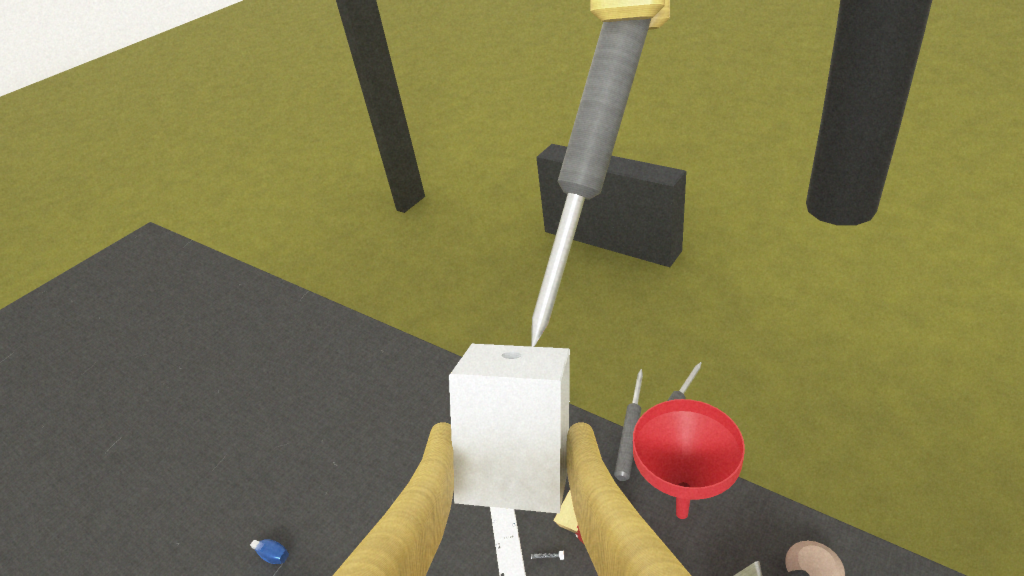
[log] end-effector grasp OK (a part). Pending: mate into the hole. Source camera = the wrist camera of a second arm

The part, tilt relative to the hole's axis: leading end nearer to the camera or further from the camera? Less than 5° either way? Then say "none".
Nearer
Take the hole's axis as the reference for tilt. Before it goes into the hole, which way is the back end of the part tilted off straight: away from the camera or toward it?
The back end is tilted 12° away from the camera.
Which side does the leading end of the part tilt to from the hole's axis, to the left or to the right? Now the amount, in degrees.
17° left
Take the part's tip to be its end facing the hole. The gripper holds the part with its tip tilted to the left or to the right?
The tip is tilted to the left.
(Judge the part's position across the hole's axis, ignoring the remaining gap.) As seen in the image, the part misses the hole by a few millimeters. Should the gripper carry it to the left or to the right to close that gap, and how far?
To the left, 5.0 mm
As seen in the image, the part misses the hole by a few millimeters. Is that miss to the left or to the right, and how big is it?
To the right, 5.0 mm
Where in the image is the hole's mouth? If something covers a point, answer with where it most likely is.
x=511, y=355
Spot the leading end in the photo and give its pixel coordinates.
x=532, y=346
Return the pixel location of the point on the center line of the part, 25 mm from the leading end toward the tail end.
x=562, y=243
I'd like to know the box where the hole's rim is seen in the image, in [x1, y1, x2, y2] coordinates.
[501, 351, 521, 358]
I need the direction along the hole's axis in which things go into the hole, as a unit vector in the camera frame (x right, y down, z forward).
[0.01, 0.97, 0.26]
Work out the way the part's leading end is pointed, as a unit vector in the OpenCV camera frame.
[-0.27, 0.96, 0.06]
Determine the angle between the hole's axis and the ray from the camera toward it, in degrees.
69
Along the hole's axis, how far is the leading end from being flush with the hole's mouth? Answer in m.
0.0029 m
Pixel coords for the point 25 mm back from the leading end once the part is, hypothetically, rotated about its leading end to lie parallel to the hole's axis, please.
x=532, y=241
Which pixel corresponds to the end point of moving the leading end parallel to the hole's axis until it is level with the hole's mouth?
x=532, y=357
